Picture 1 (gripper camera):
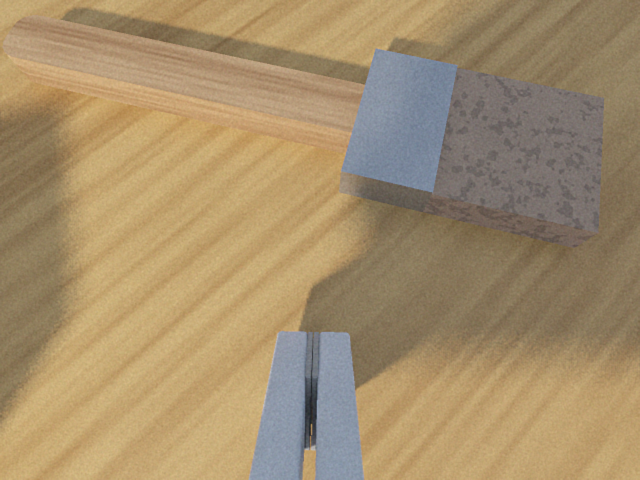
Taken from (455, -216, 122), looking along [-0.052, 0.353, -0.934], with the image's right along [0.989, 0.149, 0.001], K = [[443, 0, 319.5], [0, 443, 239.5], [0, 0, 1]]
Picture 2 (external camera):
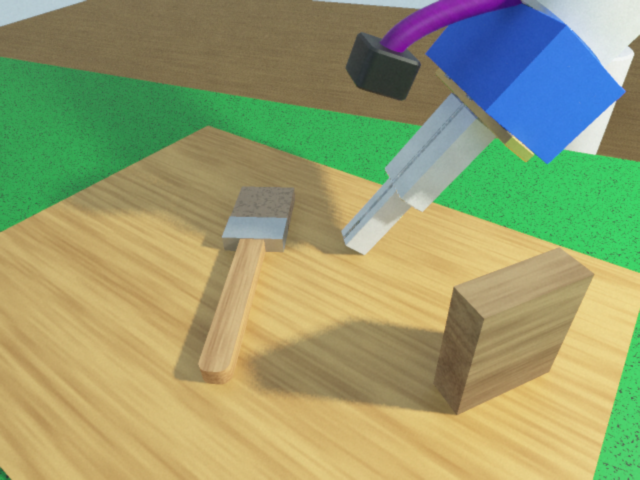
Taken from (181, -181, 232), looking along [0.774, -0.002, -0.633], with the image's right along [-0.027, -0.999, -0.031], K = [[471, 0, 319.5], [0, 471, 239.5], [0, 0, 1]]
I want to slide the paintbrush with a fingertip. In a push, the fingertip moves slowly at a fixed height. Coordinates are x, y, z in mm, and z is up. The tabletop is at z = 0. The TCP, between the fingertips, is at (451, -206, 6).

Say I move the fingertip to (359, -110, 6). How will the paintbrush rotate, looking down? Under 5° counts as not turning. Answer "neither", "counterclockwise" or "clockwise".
clockwise

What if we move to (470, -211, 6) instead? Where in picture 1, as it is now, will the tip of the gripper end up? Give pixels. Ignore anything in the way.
(384, 399)

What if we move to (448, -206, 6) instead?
(299, 363)

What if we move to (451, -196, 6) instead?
(318, 328)

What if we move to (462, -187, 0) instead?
(360, 304)

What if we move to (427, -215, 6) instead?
(208, 389)
